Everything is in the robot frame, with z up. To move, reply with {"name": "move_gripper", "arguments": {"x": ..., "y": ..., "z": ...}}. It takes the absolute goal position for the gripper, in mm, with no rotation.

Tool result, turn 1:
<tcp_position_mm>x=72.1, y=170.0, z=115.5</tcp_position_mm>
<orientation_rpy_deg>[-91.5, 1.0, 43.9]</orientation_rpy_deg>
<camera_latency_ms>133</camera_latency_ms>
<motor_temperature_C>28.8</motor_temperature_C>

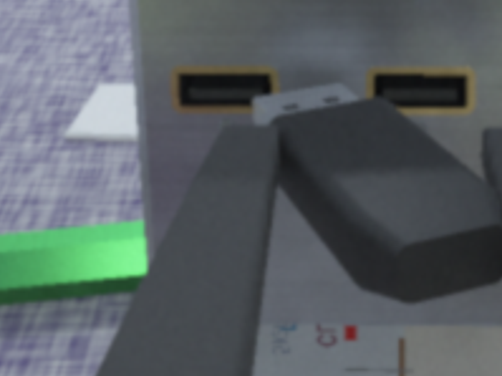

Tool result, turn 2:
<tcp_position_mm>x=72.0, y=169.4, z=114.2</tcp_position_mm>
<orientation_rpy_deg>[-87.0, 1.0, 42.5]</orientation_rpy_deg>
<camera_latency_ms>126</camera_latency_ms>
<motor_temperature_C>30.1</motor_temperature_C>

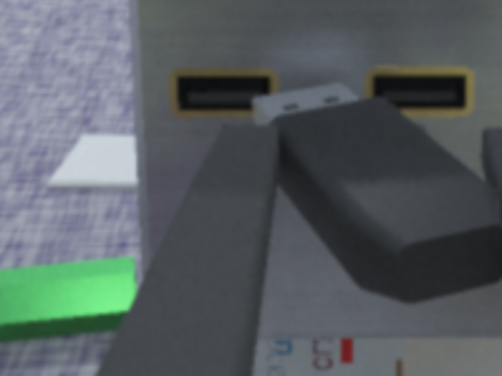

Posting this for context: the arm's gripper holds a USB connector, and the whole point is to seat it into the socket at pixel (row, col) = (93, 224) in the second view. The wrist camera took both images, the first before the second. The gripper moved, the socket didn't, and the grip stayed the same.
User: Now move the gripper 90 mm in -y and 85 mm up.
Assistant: {"name": "move_gripper", "arguments": {"x": 72.0, "y": 79.4, "z": 199.2}}
